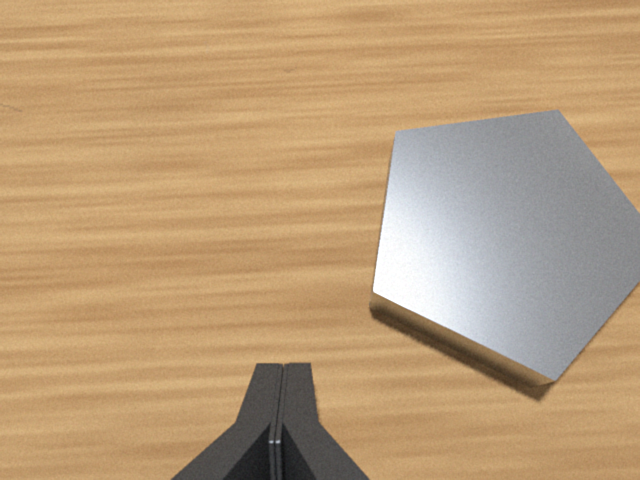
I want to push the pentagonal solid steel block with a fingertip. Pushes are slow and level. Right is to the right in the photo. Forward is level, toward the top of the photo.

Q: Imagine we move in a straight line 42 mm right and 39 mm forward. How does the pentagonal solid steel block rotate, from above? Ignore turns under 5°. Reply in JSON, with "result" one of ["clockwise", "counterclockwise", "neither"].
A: {"result": "clockwise"}

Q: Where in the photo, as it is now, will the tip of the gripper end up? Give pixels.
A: (438, 256)
